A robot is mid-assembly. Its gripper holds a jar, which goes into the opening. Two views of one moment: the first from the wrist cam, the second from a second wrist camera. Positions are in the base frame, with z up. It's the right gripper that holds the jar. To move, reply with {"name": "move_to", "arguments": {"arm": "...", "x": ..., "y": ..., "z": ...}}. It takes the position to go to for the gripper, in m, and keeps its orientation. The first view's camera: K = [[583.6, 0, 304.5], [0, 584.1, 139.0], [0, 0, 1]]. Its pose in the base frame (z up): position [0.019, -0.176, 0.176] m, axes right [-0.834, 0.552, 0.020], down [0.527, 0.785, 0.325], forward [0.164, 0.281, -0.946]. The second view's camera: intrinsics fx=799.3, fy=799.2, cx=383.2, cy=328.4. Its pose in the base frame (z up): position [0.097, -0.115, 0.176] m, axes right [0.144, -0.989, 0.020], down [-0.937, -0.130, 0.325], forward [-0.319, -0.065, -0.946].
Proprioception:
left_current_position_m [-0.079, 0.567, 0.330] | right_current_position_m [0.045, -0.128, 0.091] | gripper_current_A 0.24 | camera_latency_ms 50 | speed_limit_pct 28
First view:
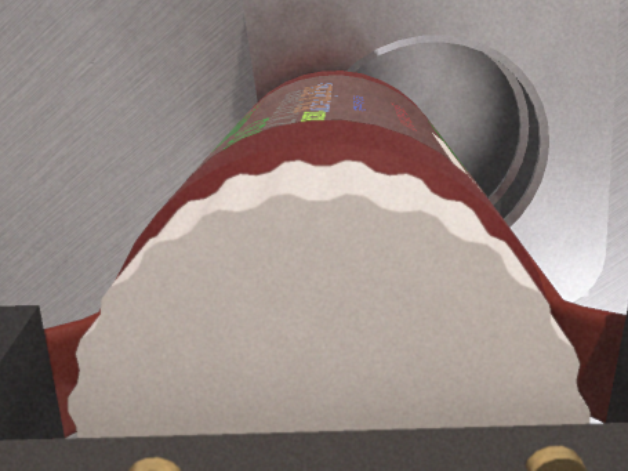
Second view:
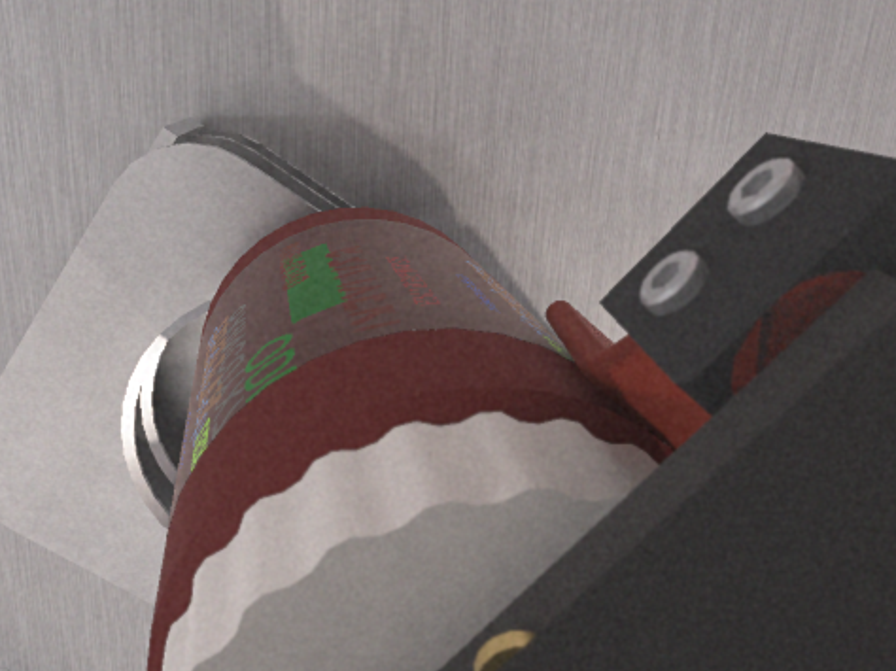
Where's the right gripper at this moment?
[0.045, -0.128, 0.091]
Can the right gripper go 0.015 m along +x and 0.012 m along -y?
{"name": "move_to", "arguments": {"arm": "right", "x": 0.060, "y": -0.140, "z": 0.091}}
